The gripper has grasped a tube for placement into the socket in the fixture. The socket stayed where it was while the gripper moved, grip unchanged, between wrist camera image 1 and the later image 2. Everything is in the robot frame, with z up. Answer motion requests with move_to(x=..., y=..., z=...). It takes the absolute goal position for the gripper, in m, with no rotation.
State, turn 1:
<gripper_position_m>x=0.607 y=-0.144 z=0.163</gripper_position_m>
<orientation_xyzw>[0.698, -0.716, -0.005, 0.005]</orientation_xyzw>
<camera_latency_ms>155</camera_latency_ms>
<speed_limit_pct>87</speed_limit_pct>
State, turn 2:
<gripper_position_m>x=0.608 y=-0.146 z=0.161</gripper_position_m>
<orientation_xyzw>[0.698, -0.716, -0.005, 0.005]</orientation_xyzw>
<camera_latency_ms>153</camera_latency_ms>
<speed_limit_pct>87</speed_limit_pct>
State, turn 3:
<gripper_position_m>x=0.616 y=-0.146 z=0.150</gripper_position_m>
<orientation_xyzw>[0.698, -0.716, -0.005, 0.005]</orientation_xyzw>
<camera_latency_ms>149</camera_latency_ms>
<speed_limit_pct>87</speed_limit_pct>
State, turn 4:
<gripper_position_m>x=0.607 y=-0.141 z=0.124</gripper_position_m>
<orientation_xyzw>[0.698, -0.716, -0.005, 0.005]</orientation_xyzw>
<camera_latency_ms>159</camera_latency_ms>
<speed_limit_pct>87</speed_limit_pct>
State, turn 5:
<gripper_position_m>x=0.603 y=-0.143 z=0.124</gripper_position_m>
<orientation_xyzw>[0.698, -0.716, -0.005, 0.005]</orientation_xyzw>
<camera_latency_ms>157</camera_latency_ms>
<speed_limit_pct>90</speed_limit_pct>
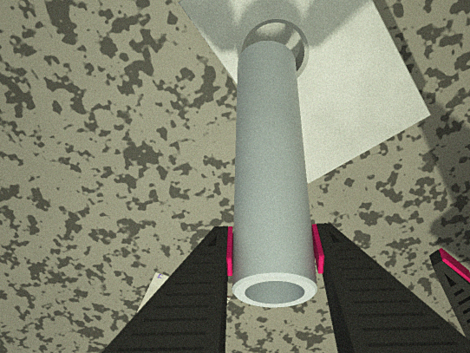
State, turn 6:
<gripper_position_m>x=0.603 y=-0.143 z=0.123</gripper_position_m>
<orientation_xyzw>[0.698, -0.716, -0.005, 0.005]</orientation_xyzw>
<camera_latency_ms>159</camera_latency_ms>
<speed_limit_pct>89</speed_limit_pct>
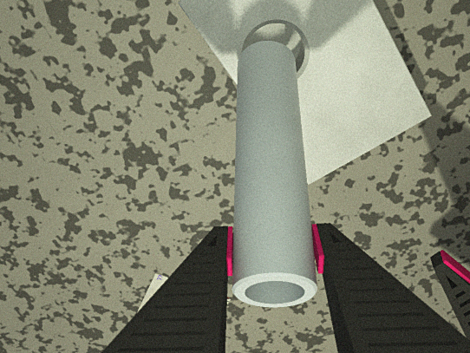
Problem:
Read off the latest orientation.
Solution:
[0.698, -0.716, -0.005, 0.005]

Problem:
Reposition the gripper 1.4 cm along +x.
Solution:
move_to(x=0.617, y=-0.143, z=0.123)
